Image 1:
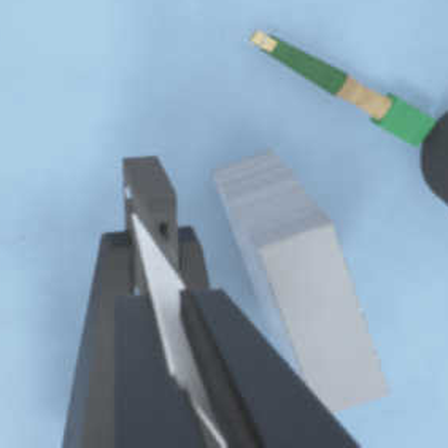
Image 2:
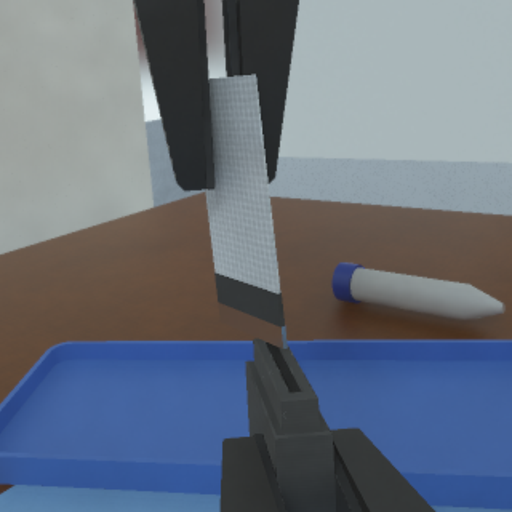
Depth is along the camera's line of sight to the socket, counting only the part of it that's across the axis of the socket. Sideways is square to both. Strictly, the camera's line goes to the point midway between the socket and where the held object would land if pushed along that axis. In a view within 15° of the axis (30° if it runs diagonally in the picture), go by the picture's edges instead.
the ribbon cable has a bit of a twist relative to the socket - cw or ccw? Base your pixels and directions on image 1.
ccw

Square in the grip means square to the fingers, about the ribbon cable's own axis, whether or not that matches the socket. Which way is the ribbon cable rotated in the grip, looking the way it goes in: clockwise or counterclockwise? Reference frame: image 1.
counterclockwise

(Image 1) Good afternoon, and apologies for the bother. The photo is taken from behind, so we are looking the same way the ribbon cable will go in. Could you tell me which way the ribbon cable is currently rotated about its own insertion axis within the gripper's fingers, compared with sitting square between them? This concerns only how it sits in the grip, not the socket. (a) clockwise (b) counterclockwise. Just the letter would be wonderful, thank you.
b

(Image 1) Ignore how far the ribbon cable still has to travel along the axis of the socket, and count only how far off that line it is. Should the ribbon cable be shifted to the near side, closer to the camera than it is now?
No

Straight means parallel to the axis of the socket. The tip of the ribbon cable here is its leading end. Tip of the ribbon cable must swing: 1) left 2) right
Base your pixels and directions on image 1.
1
